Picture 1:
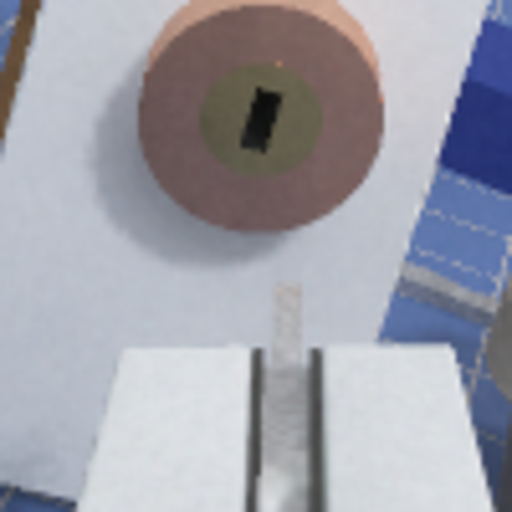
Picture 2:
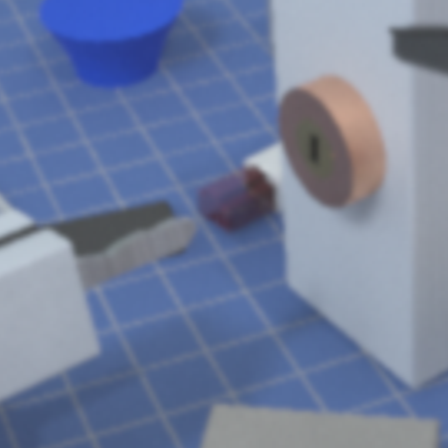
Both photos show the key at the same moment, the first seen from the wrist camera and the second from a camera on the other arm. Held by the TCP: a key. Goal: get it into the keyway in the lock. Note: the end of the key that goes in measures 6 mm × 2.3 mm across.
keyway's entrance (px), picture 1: (261, 120)
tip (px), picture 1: (287, 292)
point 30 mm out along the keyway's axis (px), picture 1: (254, 265)
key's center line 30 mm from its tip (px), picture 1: (284, 499)
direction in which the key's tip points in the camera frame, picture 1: [-0.06, -0.23, 0.97]
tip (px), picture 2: (193, 223)
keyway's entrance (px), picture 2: (314, 149)
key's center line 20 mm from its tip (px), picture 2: (95, 265)
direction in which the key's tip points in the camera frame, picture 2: [0.78, -0.28, 0.56]
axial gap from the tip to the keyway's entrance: 29.3 mm
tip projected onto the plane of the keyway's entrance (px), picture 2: (326, 166)
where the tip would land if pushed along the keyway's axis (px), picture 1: (289, 148)
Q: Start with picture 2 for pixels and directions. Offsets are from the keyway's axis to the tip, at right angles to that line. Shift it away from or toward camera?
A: Away
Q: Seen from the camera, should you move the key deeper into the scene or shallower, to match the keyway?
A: Deeper
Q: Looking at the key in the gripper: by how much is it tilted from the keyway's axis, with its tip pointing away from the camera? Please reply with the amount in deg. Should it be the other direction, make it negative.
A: 0
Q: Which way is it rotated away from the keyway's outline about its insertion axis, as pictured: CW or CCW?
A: CCW
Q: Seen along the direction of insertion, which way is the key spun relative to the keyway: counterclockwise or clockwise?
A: It's spun counterclockwise.
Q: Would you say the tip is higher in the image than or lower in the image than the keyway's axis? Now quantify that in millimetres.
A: lower, 3.8 mm
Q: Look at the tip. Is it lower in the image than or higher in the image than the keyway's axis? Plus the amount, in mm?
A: lower, 3.8 mm
